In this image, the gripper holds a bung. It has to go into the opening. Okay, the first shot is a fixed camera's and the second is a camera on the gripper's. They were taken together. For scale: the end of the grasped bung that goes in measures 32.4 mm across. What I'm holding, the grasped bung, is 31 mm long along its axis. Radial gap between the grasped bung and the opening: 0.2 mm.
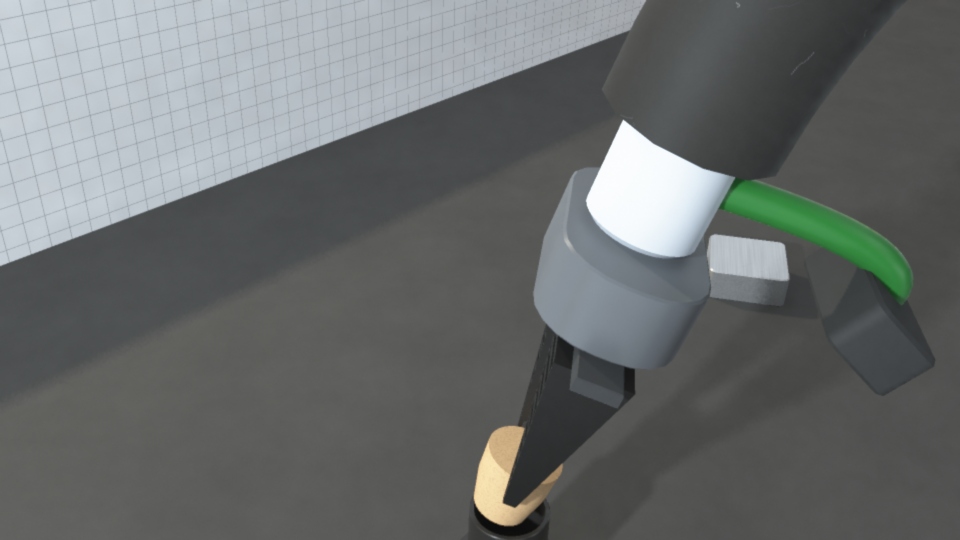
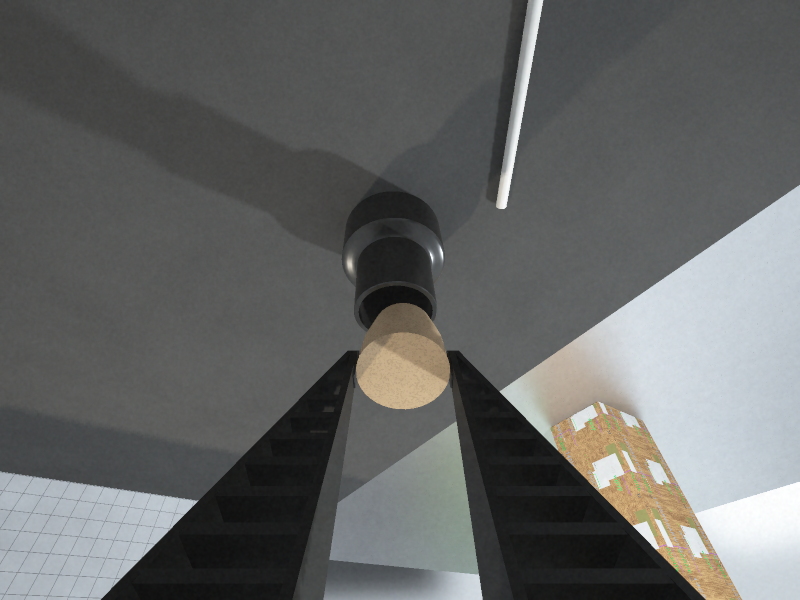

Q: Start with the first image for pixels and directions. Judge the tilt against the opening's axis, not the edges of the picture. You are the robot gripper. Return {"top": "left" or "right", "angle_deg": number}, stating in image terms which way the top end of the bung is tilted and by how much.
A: {"top": "right", "angle_deg": 18}
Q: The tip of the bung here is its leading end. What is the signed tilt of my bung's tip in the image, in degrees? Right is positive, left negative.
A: -18°
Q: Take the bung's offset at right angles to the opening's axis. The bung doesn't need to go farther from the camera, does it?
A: Yes, it does.
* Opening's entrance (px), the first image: [509, 509]
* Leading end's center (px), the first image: [500, 503]
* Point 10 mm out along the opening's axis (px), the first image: [510, 493]
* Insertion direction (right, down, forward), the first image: [-0.03, 0.85, 0.53]
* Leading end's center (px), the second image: [403, 328]
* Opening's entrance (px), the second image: [395, 313]
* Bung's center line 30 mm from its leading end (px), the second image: [403, 370]
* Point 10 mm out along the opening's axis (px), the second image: [396, 330]
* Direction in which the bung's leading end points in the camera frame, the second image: [0.00, -0.43, 0.90]
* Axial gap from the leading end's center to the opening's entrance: 5.7 mm
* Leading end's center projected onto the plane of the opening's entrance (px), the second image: [402, 319]
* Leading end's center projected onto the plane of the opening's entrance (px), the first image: [500, 512]
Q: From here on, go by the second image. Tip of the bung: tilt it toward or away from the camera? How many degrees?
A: Toward, 18°
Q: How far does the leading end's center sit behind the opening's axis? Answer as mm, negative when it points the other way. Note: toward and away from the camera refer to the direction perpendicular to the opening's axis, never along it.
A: +4.1
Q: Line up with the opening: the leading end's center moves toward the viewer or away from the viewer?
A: Toward
